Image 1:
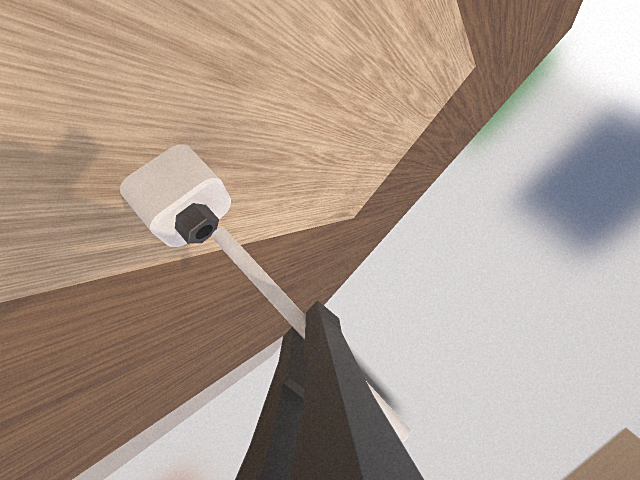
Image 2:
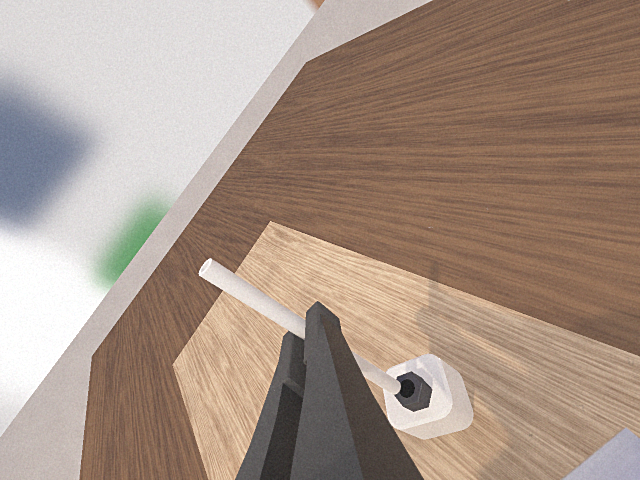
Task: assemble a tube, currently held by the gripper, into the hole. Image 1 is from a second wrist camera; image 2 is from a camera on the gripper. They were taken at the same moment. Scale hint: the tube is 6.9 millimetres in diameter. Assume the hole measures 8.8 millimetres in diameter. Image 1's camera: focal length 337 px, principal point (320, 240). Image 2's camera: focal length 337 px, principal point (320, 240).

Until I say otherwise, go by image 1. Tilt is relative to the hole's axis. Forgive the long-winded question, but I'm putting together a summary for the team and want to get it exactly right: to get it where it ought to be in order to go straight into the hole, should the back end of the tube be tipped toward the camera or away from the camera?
Toward
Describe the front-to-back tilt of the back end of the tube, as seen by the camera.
Leaning away from the camera
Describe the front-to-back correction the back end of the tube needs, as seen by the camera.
Leaning toward the camera
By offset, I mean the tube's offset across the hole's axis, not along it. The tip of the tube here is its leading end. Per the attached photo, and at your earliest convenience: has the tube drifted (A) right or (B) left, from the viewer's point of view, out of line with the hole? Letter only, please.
A
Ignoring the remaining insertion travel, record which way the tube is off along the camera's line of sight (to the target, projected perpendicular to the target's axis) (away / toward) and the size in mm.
Away, 0.9 mm
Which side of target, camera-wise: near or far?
Far.
